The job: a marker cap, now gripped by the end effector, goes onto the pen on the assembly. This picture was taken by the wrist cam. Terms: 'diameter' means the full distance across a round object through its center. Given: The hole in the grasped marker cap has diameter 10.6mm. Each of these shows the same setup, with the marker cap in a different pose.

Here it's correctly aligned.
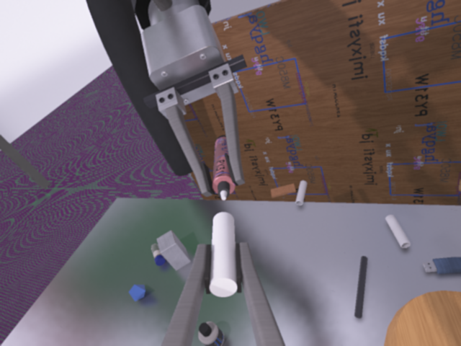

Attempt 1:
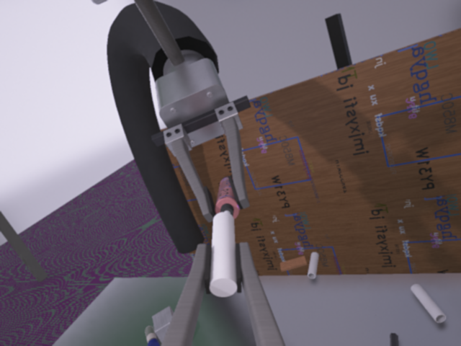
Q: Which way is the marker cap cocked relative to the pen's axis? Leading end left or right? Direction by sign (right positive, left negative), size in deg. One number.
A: -3

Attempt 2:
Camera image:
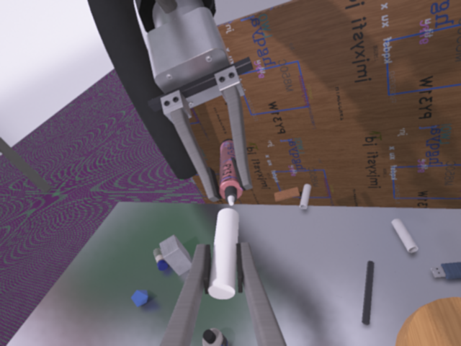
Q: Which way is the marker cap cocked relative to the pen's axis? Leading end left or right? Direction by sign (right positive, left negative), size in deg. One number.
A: 5

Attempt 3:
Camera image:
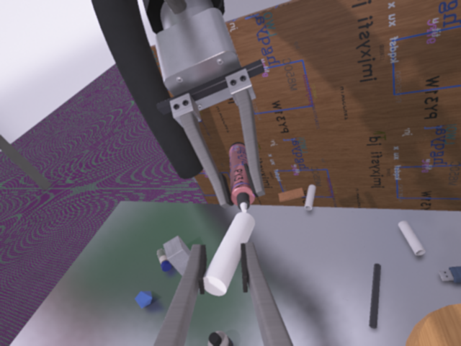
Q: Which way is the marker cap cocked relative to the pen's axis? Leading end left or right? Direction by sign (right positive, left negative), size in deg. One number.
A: 21

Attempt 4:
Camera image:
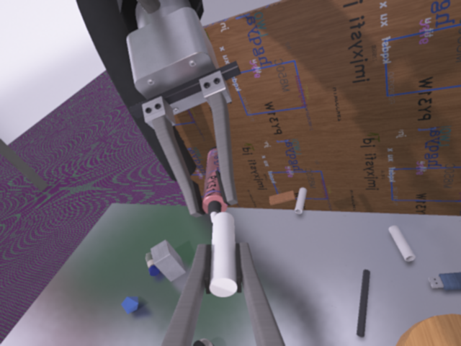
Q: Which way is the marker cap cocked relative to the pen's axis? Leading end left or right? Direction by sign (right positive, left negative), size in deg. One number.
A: 0

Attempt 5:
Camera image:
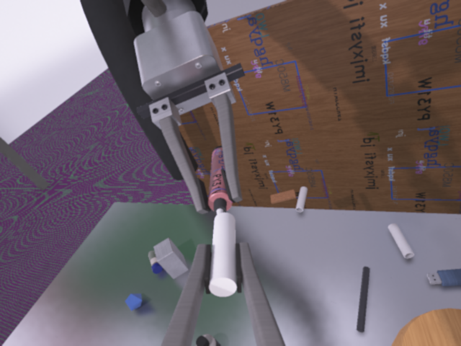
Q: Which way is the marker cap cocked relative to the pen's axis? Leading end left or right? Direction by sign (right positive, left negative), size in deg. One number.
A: 1

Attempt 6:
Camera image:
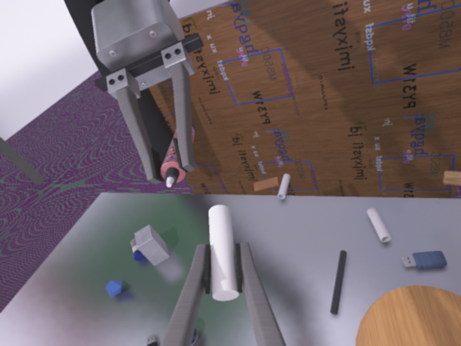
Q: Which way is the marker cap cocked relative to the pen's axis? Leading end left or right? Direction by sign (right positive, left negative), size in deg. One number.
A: -7

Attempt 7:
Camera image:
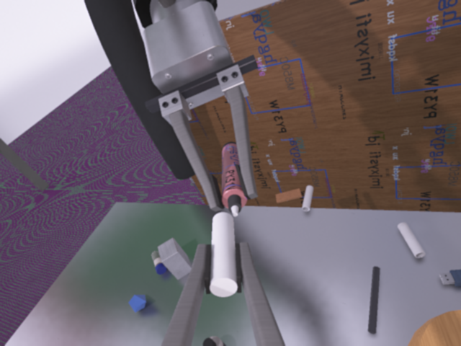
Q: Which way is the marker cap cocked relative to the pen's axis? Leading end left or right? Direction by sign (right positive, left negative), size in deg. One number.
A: 0
